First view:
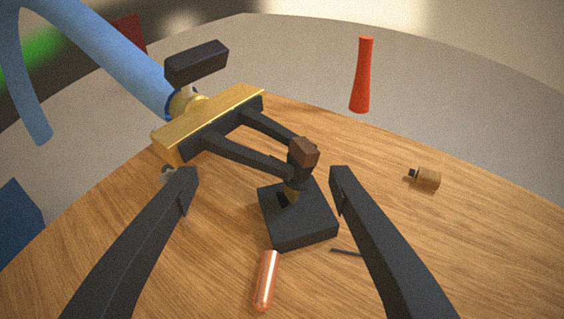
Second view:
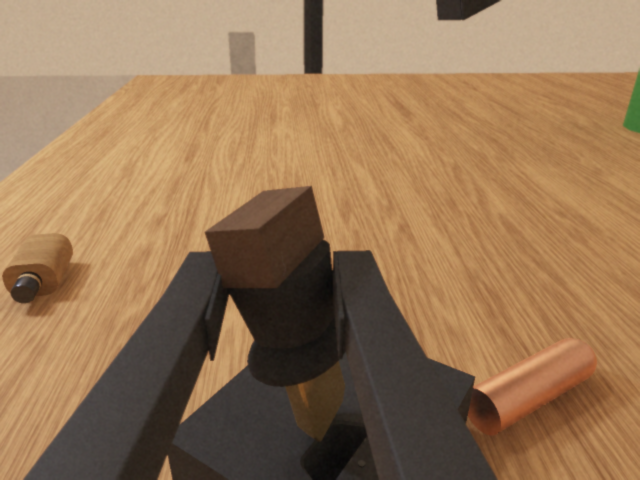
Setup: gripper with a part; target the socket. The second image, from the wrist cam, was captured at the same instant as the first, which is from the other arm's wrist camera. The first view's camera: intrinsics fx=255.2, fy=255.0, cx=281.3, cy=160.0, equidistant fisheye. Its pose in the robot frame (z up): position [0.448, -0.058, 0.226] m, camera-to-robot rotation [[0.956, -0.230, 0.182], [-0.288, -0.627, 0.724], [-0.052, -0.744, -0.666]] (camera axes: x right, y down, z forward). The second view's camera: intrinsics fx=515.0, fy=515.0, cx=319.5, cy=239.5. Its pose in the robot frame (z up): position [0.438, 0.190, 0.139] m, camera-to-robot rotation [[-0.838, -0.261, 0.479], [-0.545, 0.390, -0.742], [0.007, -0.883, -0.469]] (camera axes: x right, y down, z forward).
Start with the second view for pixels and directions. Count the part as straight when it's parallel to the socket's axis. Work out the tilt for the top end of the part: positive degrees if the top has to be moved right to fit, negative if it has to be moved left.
+14°

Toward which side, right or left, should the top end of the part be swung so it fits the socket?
right

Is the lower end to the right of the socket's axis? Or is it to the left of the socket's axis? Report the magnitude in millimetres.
Left, 3.2 mm

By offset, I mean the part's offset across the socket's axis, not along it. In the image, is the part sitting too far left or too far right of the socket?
Left

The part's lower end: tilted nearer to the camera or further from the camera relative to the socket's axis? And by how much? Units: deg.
Nearer, 6°

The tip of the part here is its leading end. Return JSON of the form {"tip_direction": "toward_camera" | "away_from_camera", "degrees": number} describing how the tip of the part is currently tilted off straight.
{"tip_direction": "toward_camera", "degrees": 6}

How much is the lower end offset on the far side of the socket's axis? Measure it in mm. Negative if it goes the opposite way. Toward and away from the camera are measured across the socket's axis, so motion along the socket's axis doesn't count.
7.4

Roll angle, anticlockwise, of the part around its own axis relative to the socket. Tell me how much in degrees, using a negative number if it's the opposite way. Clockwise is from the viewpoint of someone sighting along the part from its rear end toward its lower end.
9

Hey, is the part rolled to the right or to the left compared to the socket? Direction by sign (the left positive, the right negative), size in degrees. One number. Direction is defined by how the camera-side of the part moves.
-9
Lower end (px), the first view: (290, 198)
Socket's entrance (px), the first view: (283, 198)
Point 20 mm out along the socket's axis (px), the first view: (282, 185)
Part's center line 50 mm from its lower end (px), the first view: (301, 158)
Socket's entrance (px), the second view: (333, 449)
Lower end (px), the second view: (322, 418)
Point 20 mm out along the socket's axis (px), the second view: (335, 394)
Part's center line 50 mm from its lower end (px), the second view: (276, 261)
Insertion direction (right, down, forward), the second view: [-0.01, 0.88, 0.47]
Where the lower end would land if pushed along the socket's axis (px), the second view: (322, 427)
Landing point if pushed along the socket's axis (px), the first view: (290, 200)

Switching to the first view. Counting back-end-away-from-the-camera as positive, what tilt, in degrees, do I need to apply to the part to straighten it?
-6 degrees

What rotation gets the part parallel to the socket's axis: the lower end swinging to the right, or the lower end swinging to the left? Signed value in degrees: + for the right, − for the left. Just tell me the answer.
14
